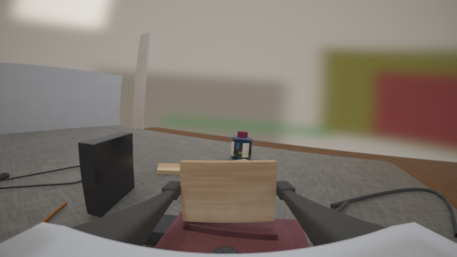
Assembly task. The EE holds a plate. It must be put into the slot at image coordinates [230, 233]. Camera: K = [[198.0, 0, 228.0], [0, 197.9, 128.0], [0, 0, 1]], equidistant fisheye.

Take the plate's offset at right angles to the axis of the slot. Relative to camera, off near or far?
Far
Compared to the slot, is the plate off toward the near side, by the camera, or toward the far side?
Toward the far side, 9.9 mm.
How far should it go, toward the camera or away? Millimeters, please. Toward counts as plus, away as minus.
+9.9 mm
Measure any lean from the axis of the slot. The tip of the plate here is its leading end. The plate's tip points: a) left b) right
b
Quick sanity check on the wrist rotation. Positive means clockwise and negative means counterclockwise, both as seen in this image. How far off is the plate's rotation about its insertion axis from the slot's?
-7°
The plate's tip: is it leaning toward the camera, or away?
toward
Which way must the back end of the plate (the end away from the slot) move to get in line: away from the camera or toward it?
Toward it
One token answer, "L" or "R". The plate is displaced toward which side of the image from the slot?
L
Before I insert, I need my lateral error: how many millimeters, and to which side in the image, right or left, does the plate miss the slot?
1.8 mm, left
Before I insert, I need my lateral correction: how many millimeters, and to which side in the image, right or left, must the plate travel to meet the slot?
1.8 mm, right
